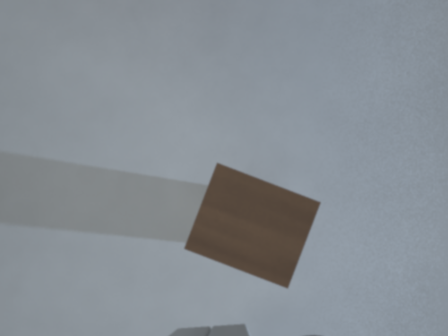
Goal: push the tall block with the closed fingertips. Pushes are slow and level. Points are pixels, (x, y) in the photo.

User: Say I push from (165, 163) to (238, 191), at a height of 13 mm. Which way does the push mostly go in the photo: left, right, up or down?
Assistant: right

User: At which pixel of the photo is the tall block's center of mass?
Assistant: (250, 221)

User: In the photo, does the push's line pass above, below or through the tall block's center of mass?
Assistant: Above it

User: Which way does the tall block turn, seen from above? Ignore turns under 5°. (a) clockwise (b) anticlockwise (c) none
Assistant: a
